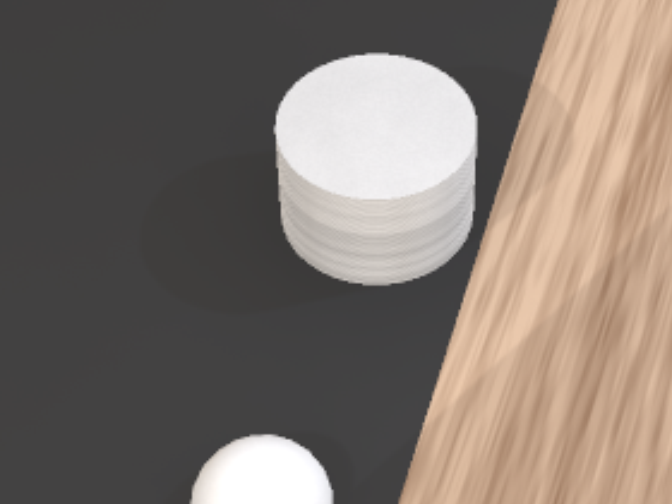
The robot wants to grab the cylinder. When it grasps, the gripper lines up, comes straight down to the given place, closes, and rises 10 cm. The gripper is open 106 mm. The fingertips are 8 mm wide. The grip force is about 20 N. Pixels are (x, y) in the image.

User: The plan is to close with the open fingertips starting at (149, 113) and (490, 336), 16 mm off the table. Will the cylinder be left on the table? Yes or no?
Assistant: Yes
